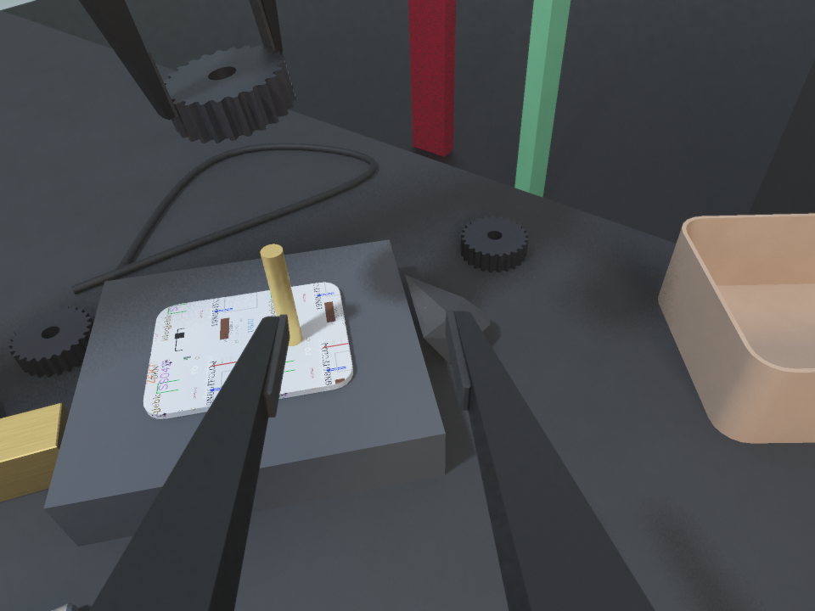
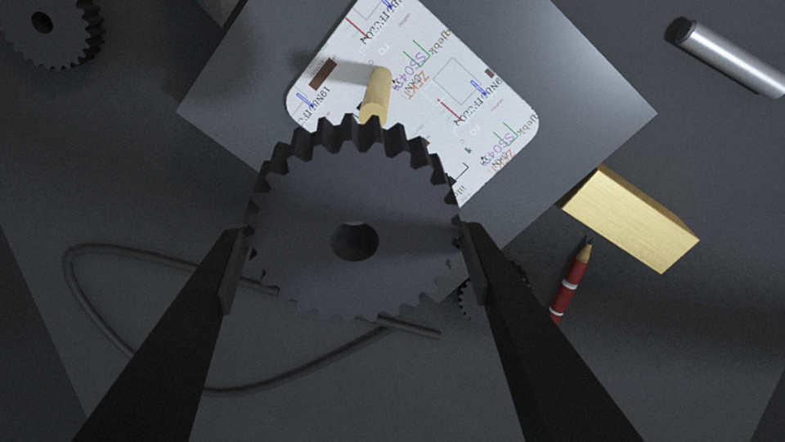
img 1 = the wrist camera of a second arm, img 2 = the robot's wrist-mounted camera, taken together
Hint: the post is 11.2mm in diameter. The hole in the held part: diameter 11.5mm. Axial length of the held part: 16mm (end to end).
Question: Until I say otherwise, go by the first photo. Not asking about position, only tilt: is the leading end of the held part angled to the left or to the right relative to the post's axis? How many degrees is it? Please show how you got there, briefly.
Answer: Leading end at (236, 110)
10 mm back along its center line: (227, 87)
If it were straight, that would be at (230, 87)
The difference has a component of 3.0 px to the left
At about 2.52 px/mm, that's 3.0 / 2.52 = 1.2 mm
Its back end leans asin(1.2 / 10) = 7° that way, so its leading end points to the right
=> Right, 7°

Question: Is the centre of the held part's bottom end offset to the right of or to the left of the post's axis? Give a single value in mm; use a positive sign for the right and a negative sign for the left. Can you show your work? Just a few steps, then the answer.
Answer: Leading end at (236, 110), post at (271, 250)
Gap along the axis ≈ 73.8 mm
Pushed straight on, it lands at (270, 250)
Its miss has a component of 1.0 px to the left
Scale that way ≈ 2.03 px/mm
Offset = 1.0 / 2.03 = 0.5 mm
=> -0.5
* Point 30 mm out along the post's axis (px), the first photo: (259, 200)
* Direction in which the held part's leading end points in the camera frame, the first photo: [0.15, 0.69, 0.71]
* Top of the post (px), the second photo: (372, 117)
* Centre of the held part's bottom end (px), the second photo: (354, 206)
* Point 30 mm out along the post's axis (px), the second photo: (366, 144)
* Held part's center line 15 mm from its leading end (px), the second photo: (354, 239)
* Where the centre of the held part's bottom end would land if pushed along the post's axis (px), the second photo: (372, 119)
